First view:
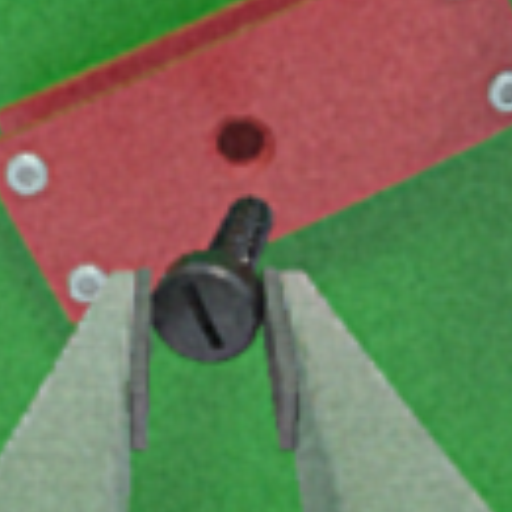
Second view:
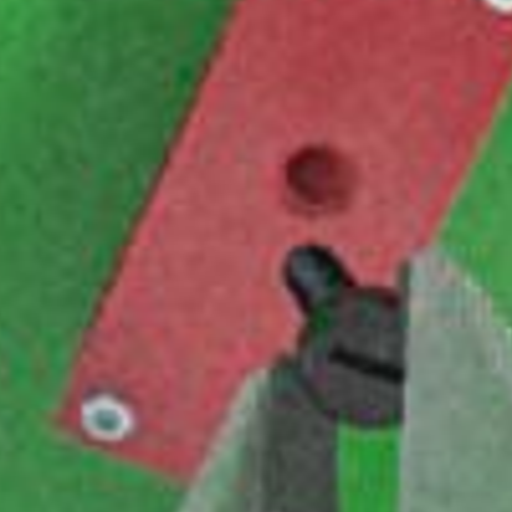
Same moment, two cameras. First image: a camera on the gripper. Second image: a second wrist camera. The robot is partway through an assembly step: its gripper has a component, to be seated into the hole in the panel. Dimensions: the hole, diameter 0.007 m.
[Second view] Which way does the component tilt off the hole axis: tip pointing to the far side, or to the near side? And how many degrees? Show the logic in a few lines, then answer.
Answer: Tip at (311, 270)
20 mm back along its center line: (354, 335)
If it were straight, that would be at (309, 366)
The difference has a component of 29.4 px to the near side
At about 10.47 px/mm, that's 29.4 / 10.47 = 2.8 mm
Its back end leans asin(2.8 / 20) = 8° that way, so its tip points to the far side
Final answer: 8° to the far side
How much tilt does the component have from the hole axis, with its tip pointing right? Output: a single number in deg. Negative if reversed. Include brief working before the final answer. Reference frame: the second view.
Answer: Tip at (311, 270)
20 mm back along its center line: (354, 335)
If it were straight, that would be at (309, 366)
The difference has a component of 44.2 px right
At about 12.21 px/mm, that's 44.2 / 12.21 = 3.6 mm
Its back end leans asin(3.6 / 20) = 10° that way, so its tip points left
Final answer: -10
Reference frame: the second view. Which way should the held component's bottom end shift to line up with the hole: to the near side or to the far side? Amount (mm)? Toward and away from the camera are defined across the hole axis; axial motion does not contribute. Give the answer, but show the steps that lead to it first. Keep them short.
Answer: The second view: tip at (311, 270), hole at (315, 179)
The first view: tip at (251, 216), hole at (241, 147)
Let g be the gap along the axis, d the offset away from the second view's camera, and s the offset to the right in the second view
s ≈ -0.1 mm
In the second view it looks 8.8 mm out along the axis: 0.36 g + 0.93 d = 8.8
In the first view it looks 8.7 mm out along the axis: 0.34 g - 0.6 d - 0.73 s = 8.7
Solving: g = 25.0 mm, d = -0.2 mm
Final answer: 0.2 mm to the far side
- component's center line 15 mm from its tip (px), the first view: (228, 265)
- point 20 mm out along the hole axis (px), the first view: (249, 199)
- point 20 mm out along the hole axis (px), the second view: (313, 250)
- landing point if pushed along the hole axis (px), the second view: (313, 178)
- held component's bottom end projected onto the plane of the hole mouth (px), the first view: (240, 148)
